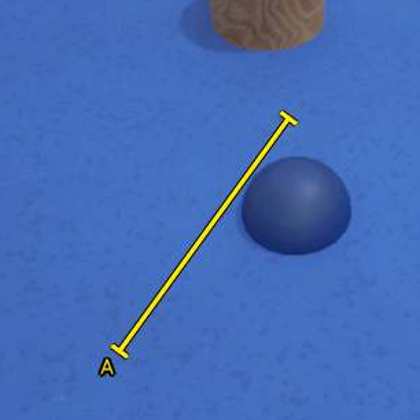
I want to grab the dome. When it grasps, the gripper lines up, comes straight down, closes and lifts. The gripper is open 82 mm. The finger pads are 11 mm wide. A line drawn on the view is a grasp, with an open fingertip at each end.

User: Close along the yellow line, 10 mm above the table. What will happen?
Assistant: It slips out as the fingers close.
